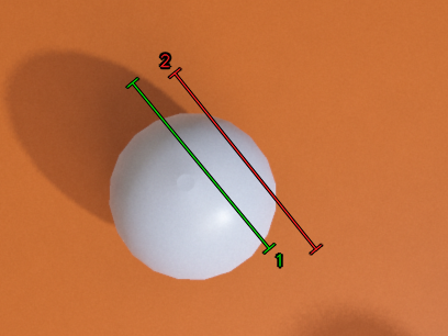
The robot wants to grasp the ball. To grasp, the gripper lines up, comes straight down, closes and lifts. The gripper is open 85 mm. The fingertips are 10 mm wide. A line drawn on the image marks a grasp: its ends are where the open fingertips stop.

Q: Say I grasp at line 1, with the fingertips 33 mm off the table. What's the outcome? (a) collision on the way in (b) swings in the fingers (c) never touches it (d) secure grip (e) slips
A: d
